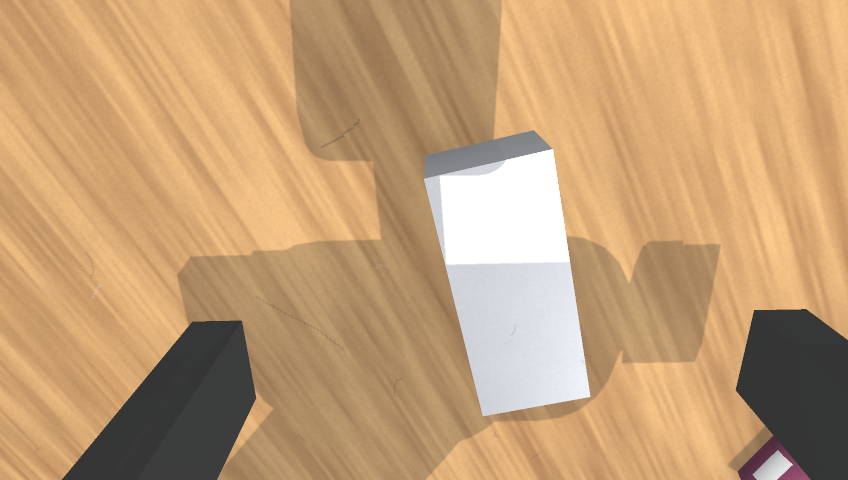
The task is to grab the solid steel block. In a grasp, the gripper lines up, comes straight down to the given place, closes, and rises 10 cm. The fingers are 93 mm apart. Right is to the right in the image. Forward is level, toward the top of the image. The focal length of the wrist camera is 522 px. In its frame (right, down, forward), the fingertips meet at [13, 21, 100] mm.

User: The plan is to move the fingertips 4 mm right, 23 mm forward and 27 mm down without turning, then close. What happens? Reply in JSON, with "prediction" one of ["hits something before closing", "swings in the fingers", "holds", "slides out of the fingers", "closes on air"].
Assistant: {"prediction": "holds"}
